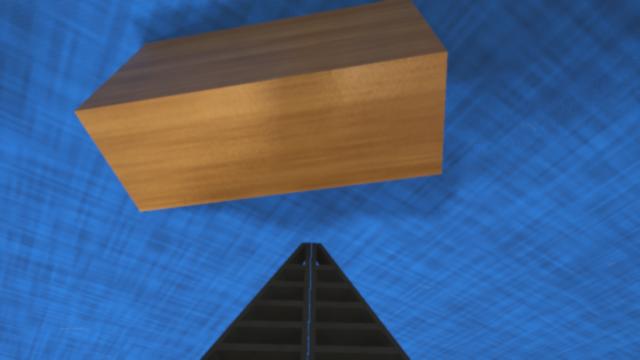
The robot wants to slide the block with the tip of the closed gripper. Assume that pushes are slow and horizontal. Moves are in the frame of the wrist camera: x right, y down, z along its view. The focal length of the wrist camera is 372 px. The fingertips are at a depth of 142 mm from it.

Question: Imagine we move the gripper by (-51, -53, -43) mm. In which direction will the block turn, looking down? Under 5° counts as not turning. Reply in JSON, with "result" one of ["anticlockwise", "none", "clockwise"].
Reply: {"result": "clockwise"}

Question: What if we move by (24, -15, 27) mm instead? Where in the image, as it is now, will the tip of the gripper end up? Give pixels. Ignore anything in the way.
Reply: (365, 206)

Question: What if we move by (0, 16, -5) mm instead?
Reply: (310, 297)

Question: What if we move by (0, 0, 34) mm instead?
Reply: (312, 237)

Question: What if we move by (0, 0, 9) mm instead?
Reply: (311, 246)

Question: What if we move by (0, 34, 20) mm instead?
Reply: (312, 320)

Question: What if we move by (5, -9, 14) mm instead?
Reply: (324, 223)
